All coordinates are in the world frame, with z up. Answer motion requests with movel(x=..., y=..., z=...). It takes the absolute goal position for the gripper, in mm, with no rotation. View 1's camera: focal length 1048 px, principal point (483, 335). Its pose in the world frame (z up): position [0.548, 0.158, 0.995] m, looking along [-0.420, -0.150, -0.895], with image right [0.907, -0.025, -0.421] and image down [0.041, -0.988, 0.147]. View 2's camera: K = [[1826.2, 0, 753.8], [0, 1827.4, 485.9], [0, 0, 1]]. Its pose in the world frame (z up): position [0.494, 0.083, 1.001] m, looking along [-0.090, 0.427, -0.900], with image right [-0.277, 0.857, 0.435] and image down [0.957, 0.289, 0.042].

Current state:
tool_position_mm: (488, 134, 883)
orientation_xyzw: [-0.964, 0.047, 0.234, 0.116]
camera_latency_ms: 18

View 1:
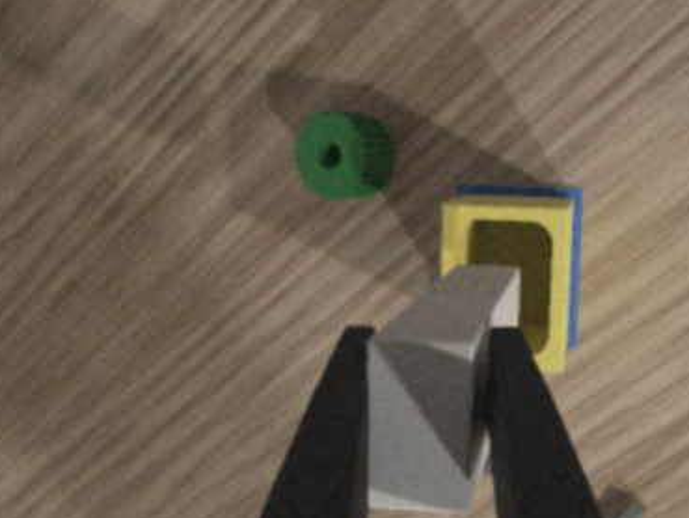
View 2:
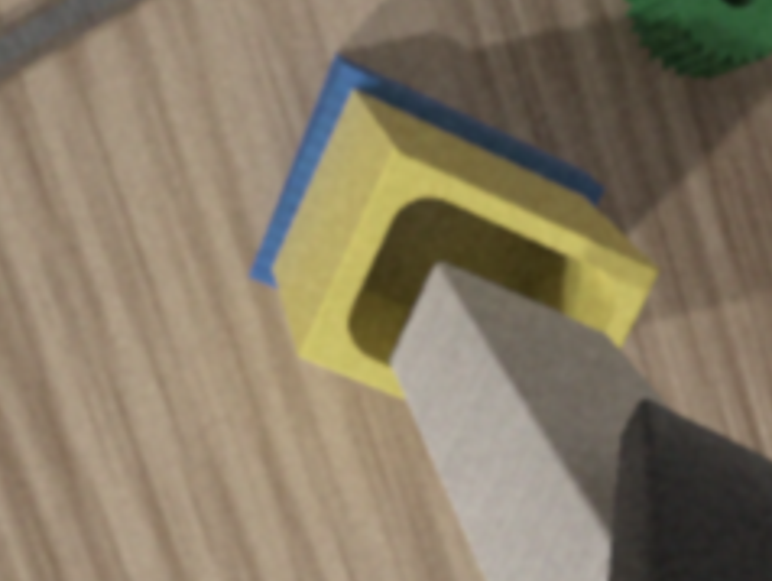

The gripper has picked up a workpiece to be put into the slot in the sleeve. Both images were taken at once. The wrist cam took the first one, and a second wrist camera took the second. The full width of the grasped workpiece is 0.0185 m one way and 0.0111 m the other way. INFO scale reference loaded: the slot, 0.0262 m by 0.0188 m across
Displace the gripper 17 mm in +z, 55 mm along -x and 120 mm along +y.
movel(x=433, y=254, z=900)
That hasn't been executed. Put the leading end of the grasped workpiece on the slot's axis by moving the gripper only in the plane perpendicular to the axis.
movel(x=489, y=137, z=883)
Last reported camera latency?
18 ms
